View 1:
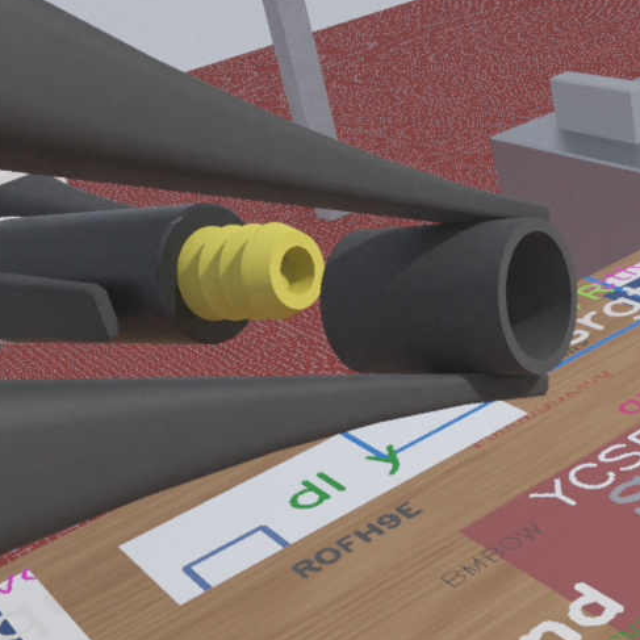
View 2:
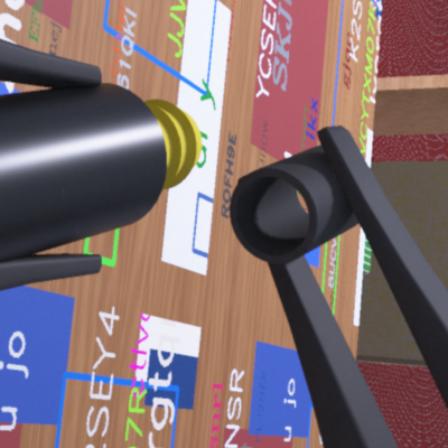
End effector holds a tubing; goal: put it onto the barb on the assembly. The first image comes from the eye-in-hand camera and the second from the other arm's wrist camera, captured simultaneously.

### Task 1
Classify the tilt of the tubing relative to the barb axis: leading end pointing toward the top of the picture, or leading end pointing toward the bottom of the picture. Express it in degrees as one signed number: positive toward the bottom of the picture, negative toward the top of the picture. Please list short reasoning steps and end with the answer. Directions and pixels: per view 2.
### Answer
Leading end at x=271, y=216
20 mm back along its center line: x=315, y=195
If it were straight, that would be at x=316, y=200
The difference has a component of 5.0 px toward the top of the picture
At about 4.73 px/mm, that's 5.0 / 4.73 = 1.1 mm
Its back end leans asin(1.1 / 20) = 3° that way, so its leading end points toward the bottom of the picture
Final answer: 3
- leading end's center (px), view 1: x=365, y=301
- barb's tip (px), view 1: x=297, y=270
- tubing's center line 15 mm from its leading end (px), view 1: x=458, y=298
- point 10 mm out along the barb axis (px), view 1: x=345, y=268
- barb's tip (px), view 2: x=172, y=141
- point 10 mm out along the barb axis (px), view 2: x=202, y=135
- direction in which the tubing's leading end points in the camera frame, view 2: [-0.58, 0.22, -0.79]
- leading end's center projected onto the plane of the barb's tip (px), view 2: x=192, y=244
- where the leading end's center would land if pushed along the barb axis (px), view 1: x=213, y=304

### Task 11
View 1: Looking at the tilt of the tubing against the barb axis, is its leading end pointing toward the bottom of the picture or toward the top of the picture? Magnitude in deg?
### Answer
1° down
